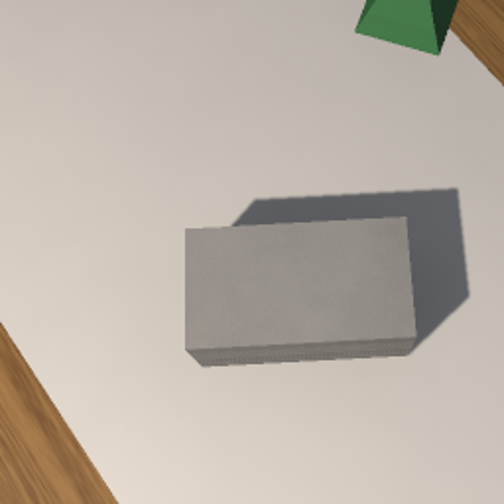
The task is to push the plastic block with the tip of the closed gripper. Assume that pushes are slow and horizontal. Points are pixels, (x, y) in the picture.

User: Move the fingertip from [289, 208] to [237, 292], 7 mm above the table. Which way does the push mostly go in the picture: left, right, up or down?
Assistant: down

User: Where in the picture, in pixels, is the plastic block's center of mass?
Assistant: [300, 294]

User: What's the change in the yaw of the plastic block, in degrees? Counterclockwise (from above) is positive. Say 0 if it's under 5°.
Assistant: 28
